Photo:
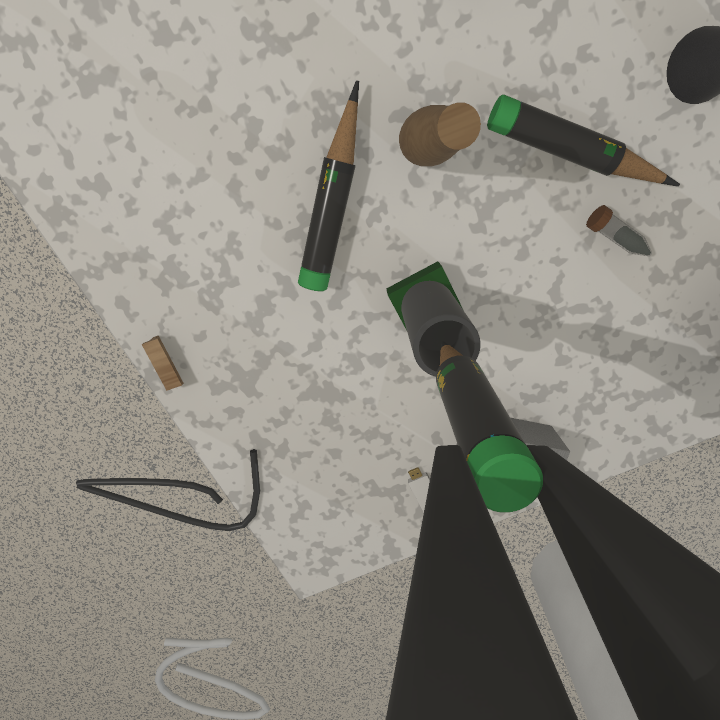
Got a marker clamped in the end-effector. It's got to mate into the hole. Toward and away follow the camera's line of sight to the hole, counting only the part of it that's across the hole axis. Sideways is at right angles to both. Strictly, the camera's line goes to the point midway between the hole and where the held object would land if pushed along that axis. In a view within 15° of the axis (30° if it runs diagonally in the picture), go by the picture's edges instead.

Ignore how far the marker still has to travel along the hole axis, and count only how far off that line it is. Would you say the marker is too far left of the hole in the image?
Yes
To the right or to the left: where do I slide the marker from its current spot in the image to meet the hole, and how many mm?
To the right, 1 mm
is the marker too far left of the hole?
yes
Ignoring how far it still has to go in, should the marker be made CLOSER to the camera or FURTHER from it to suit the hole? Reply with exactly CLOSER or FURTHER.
FURTHER
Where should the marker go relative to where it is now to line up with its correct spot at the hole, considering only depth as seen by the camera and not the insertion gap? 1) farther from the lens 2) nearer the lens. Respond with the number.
1
